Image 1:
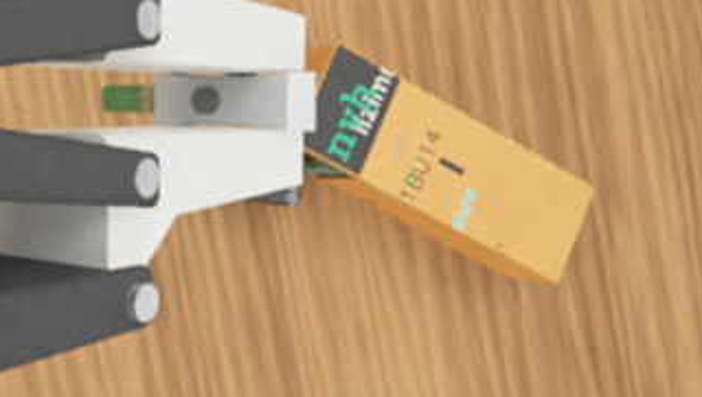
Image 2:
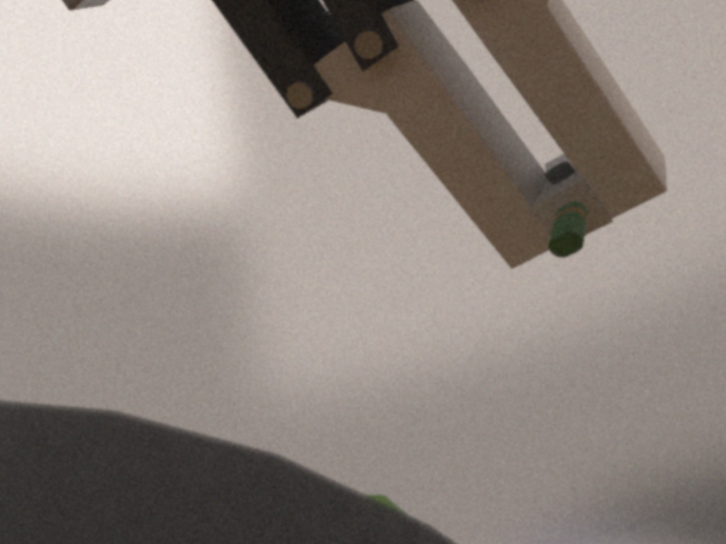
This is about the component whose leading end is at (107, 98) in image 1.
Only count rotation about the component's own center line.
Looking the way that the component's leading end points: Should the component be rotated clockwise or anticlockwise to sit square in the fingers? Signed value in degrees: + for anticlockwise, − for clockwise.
0
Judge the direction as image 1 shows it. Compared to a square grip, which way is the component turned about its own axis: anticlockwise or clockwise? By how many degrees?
0°
